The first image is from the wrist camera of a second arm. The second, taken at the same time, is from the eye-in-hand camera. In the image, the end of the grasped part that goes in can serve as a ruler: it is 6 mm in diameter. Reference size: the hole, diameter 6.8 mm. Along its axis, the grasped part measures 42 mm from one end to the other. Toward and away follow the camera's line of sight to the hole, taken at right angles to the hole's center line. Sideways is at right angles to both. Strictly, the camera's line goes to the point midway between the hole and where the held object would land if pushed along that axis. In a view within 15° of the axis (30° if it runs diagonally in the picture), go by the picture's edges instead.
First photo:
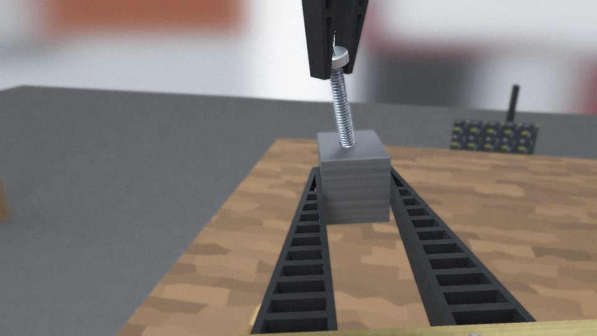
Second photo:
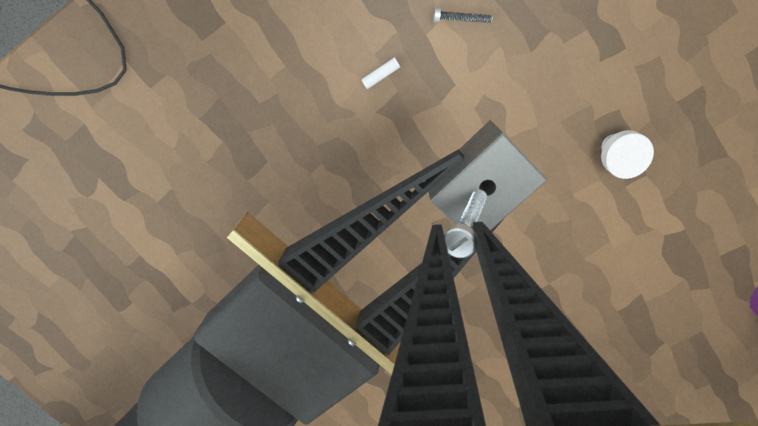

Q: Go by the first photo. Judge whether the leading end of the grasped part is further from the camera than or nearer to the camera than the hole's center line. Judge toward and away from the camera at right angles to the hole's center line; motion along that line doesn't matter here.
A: Nearer

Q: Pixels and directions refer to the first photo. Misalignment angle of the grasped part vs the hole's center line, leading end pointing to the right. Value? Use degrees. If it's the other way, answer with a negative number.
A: 7.1

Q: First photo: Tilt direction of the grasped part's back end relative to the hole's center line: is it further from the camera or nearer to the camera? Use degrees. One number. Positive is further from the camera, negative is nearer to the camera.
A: -17.9
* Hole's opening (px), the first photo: [347, 143]
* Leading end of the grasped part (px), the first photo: [347, 144]
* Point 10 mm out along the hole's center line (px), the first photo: [346, 120]
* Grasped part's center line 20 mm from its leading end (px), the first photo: [341, 103]
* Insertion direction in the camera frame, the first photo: [0.06, 0.93, 0.35]
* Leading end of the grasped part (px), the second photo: [479, 195]
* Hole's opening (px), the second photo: [487, 187]
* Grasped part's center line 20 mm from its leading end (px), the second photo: [470, 216]
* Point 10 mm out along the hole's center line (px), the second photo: [492, 195]
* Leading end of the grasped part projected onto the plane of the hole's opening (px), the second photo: [479, 195]
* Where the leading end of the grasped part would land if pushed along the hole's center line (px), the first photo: [348, 146]
